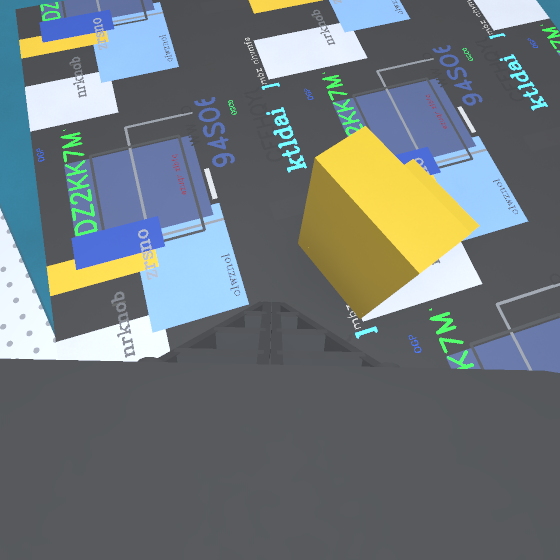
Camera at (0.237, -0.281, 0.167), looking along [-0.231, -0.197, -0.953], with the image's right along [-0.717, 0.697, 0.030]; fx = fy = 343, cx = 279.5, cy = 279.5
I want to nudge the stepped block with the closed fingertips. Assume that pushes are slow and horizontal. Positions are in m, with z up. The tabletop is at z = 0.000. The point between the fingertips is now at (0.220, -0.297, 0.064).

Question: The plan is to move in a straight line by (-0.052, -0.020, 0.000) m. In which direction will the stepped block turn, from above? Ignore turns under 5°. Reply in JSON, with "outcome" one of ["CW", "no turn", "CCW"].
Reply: {"outcome": "CW"}

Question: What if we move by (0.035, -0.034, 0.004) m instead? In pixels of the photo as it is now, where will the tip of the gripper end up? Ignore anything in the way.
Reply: (104, 303)
